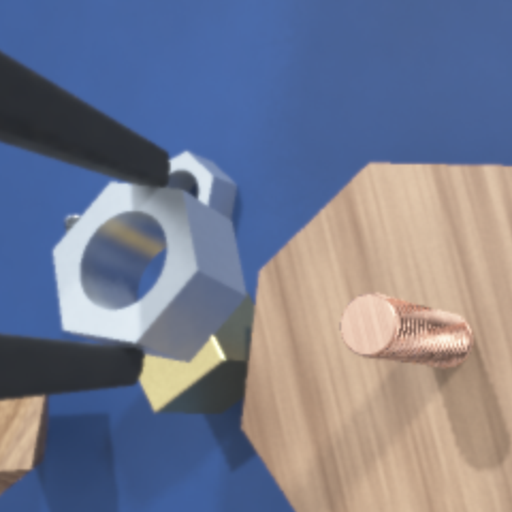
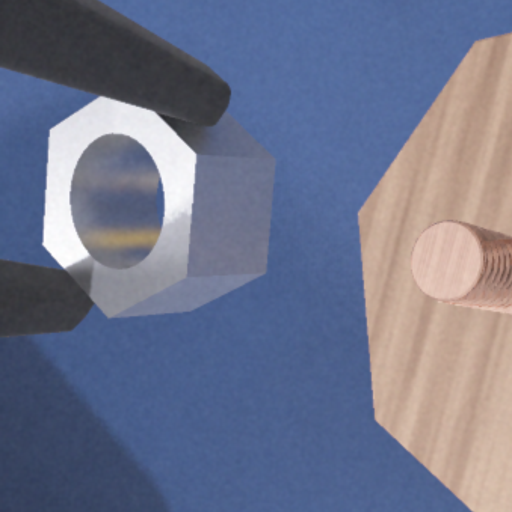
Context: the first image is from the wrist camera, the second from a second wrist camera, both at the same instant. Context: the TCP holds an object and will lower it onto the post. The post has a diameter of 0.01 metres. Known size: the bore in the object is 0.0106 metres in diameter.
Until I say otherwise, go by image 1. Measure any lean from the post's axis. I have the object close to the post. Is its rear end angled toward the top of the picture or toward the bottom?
Top

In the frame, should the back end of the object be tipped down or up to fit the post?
down

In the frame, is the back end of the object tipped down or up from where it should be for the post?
up
